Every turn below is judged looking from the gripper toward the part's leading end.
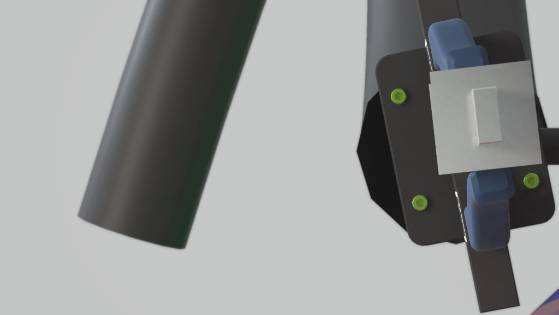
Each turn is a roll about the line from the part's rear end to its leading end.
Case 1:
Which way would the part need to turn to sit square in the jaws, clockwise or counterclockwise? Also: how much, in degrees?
clockwise, 5 degrees
